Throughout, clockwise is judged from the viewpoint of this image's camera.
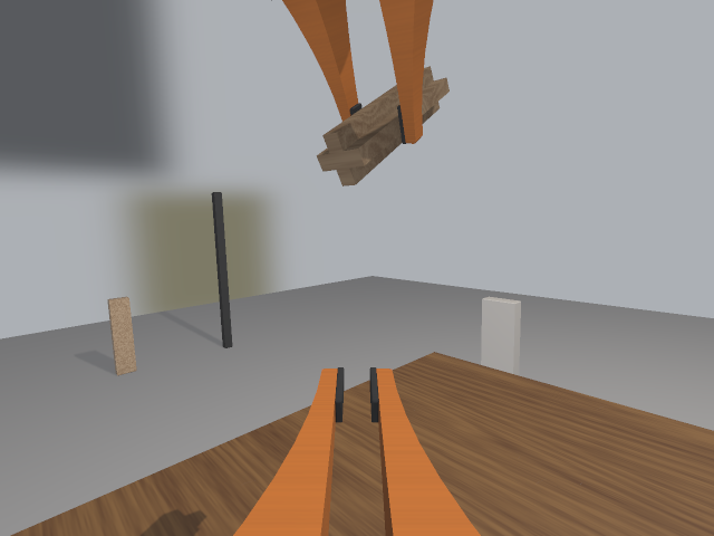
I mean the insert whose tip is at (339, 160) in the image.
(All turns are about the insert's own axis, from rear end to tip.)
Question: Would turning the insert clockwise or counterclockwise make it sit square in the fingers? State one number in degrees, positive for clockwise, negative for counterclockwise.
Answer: 9

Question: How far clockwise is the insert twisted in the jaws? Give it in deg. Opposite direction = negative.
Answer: -9
